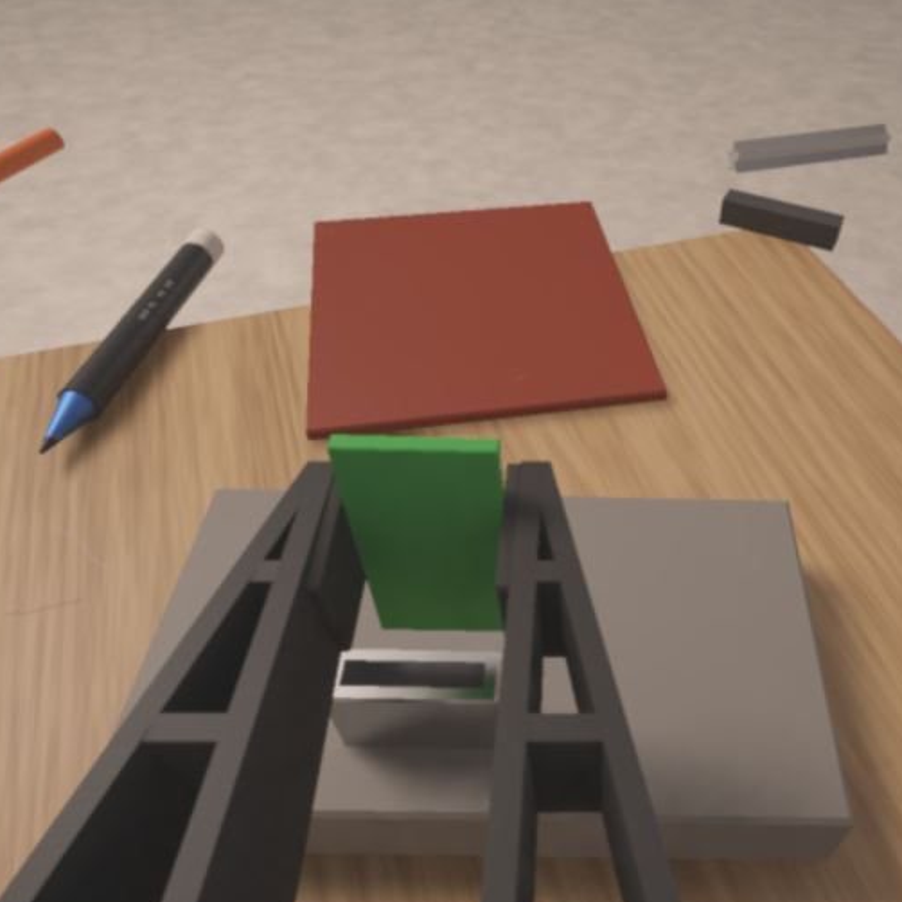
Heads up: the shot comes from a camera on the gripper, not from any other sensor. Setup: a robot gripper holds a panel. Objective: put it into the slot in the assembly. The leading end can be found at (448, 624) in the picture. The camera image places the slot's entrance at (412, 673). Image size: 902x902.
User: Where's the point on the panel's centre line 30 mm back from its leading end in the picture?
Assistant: (420, 477)
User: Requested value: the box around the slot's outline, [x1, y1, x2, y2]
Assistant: [338, 659, 485, 688]
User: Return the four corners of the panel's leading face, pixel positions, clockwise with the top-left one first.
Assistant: (384, 617), (514, 619), (513, 632), (382, 630)
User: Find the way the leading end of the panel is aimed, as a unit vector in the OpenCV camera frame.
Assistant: [-0.03, 0.65, 0.76]
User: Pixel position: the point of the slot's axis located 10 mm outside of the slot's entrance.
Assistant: (402, 636)
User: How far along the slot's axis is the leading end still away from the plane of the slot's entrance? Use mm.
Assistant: 7 mm
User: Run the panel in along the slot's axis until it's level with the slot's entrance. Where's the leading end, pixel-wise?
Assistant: (453, 649)
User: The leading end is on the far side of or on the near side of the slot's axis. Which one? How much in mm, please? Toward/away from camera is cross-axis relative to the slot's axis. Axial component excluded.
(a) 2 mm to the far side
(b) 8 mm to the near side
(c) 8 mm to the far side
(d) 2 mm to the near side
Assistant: a
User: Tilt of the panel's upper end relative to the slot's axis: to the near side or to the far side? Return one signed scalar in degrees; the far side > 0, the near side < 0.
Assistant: 0
